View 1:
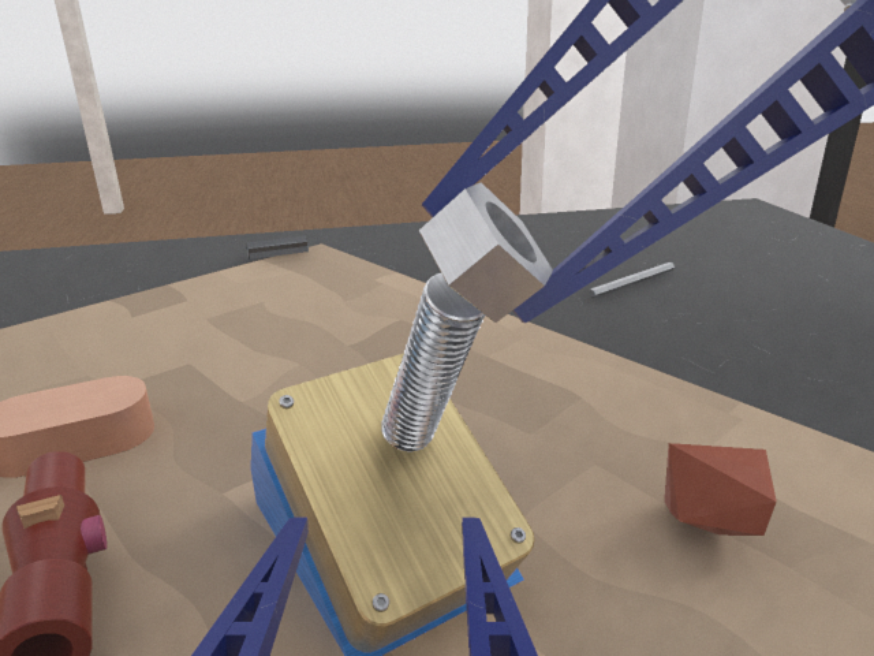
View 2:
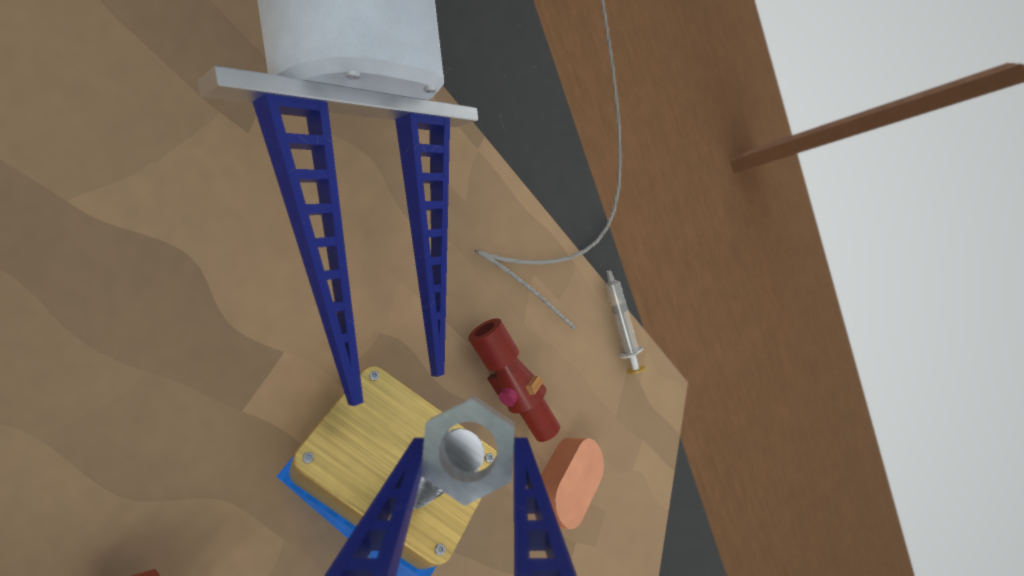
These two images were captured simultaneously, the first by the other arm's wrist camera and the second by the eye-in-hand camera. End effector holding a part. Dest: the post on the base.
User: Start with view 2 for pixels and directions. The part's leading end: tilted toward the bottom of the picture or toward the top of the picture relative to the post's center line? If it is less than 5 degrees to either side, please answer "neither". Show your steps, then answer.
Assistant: Leading end at (471, 444)
10 mm back along its center line: (469, 449)
If it were straight, that would be at (483, 435)
The difference has a component of 14.6 px toward the bottom of the picture
At about 3.41 px/mm, that's 14.6 / 3.41 = 4.3 mm
Its rear end leans asin(4.3 / 10) = 25° that way, so its leading end points toward the top of the picture
Answer: up
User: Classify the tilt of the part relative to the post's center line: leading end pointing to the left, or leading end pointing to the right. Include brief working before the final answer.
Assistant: Leading end at (471, 444)
10 mm back along its center line: (469, 449)
If it were straight, that would be at (483, 435)
The difference has a component of 11.8 px to the left
At about 3.22 px/mm, that's 11.8 / 3.22 = 3.7 mm
Its rear end leans asin(3.7 / 10) = 22° that way, so its leading end points to the right
Answer: right
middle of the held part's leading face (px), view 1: (465, 270)
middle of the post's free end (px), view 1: (457, 294)
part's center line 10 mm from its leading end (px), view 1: (498, 242)
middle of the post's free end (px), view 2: (462, 451)
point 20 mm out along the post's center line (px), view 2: (485, 433)
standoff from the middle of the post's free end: 7.9 mm
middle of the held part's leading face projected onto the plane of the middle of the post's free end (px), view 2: (463, 450)
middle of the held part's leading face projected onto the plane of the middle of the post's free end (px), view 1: (456, 294)
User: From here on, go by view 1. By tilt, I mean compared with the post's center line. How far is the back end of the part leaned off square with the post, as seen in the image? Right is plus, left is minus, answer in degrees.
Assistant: 29°
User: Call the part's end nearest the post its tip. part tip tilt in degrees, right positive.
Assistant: -29
